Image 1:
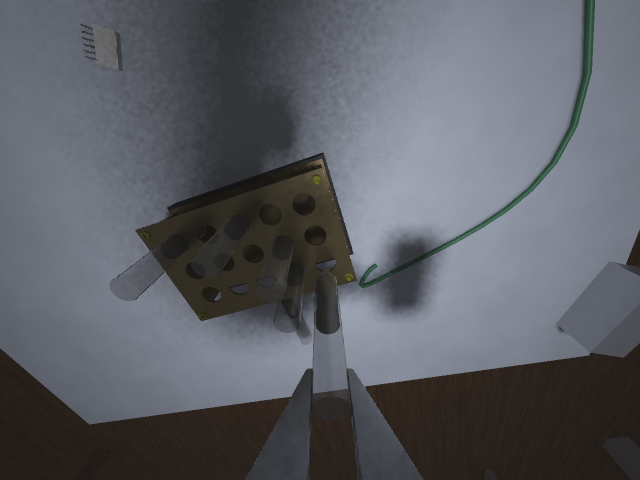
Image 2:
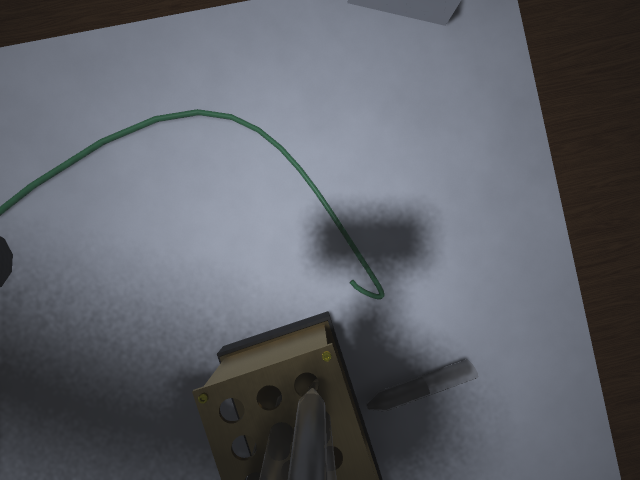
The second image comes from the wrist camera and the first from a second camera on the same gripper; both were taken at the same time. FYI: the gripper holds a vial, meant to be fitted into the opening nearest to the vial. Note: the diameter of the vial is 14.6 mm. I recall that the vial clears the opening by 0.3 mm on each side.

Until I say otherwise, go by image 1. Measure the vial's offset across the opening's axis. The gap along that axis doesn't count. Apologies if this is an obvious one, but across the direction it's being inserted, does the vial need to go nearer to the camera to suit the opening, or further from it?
nearer

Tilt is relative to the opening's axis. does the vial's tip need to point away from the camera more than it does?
no

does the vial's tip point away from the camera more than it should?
yes

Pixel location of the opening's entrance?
(325, 263)

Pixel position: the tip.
(325, 271)

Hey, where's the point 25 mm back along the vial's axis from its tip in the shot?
(326, 293)

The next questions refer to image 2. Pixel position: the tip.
(312, 391)

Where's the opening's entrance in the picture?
(306, 385)

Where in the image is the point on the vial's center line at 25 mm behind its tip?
(310, 425)

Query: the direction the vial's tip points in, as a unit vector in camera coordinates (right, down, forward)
[0.00, 0.00, 1.00]

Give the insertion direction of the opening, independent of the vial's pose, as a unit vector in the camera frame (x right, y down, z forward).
[-0.03, 0.00, 1.00]

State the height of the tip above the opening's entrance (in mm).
6

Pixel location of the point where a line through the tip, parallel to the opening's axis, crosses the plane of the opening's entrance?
(312, 384)

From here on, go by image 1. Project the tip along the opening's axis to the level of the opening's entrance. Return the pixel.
(325, 267)
